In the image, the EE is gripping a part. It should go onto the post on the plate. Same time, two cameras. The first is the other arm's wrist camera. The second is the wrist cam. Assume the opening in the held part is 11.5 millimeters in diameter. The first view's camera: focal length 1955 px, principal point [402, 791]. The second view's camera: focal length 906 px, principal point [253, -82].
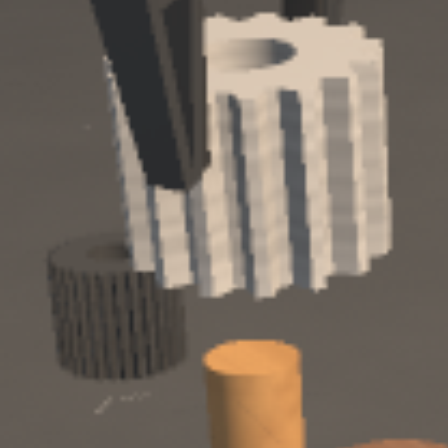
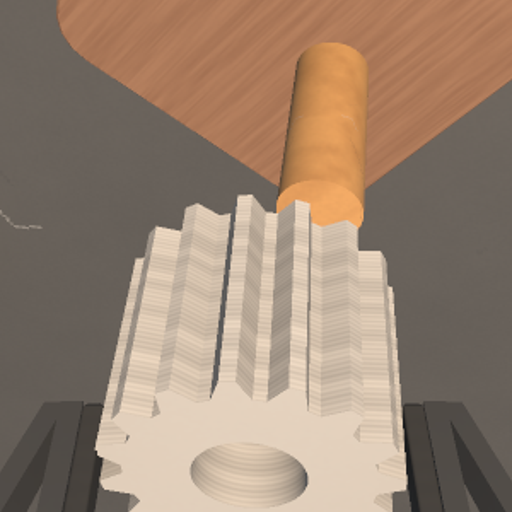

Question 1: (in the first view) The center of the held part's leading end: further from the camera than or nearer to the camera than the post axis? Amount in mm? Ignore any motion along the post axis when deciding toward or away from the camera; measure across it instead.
Further, 5.7 mm
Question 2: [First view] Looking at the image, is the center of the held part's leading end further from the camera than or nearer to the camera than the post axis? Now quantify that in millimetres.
Further, 5.7 mm
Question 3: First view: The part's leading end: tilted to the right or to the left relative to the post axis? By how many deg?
Right, 1°
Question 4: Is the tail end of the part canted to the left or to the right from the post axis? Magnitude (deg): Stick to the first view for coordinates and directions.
Left, 1°
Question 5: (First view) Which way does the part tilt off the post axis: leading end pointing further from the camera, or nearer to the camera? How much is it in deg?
Further, 3°
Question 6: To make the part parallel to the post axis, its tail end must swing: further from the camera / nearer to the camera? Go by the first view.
Further
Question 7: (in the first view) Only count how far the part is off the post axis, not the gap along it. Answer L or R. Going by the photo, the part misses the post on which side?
R
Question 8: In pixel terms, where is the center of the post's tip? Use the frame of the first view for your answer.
[251, 357]
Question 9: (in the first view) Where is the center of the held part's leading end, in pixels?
[260, 245]
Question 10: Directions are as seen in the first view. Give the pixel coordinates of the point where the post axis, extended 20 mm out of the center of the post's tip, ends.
[240, 185]
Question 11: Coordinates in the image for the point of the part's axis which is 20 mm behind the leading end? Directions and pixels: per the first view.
[245, 69]
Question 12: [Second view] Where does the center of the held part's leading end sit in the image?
[262, 286]
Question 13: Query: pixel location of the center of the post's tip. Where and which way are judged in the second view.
[319, 211]
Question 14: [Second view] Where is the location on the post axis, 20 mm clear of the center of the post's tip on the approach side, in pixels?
[306, 355]
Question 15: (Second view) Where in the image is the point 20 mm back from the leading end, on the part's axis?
[250, 459]
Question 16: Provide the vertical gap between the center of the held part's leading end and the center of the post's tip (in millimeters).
11.3 mm
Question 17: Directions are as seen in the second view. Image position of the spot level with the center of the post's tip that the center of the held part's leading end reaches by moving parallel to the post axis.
[273, 211]
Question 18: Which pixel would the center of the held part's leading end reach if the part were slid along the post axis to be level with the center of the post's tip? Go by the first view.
[265, 338]
